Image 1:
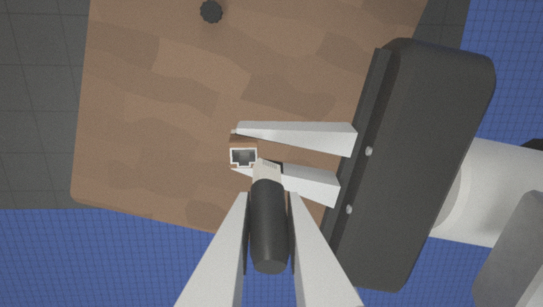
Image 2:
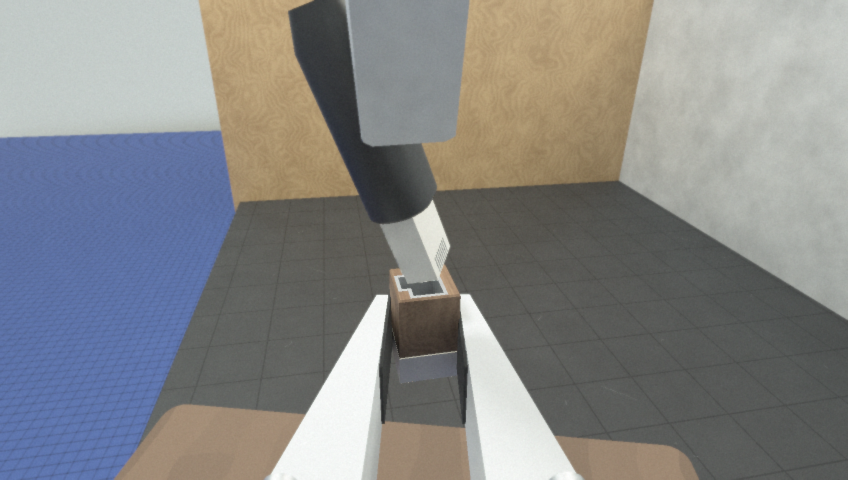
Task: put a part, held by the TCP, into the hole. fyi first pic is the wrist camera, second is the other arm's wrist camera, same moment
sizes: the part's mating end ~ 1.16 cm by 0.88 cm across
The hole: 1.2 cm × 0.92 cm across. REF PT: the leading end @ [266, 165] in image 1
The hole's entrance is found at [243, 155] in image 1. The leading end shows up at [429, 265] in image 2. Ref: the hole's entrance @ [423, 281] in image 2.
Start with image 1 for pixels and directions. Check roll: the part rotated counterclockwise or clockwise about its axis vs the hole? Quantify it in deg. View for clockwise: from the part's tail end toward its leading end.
27.4° clockwise

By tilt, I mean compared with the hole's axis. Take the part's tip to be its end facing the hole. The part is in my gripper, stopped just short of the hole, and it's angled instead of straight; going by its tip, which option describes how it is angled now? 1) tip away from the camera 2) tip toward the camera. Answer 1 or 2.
2

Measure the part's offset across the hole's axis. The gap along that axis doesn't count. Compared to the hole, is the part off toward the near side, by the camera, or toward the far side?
Toward the far side, 0.9 mm.

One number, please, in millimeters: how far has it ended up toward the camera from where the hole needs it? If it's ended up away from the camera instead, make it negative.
-0.9 mm
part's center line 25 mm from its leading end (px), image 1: [268, 206]
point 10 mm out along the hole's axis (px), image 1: [243, 163]
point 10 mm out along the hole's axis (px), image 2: [423, 243]
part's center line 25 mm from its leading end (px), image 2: [385, 157]
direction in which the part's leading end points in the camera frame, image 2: [0.33, 0.82, 0.47]
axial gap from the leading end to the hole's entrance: 10.6 mm
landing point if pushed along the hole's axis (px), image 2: [429, 308]
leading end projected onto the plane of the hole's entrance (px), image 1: [265, 157]

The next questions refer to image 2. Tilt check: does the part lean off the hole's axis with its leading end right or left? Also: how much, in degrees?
19.8° right

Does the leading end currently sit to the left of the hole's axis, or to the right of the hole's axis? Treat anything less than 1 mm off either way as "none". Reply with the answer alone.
right

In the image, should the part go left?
Yes
